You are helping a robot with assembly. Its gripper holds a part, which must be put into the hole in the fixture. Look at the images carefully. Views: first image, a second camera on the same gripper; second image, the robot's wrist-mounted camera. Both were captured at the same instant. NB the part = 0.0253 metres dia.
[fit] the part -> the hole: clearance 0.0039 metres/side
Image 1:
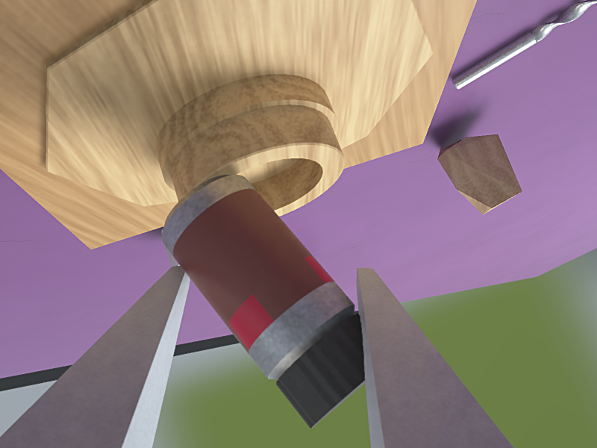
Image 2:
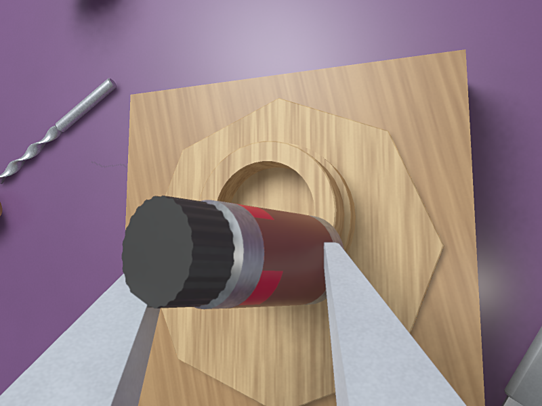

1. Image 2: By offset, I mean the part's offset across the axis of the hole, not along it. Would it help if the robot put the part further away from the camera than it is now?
Yes

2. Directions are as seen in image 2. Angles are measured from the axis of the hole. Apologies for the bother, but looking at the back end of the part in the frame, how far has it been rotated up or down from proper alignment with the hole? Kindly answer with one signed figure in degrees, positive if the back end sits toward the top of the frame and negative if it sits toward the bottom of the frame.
-6°

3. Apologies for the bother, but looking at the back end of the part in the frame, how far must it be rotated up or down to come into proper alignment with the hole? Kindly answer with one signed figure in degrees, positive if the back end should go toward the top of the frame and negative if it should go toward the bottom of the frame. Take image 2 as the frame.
+6°

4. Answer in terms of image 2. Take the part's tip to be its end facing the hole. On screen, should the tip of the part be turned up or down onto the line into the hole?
down

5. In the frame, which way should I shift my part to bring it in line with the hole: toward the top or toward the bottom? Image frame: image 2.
top

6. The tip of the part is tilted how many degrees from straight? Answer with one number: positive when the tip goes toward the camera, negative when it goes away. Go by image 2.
+20°

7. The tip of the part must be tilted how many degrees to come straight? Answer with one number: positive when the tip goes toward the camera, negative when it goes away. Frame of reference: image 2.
-20°

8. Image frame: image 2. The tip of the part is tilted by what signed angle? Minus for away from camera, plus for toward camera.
+20°
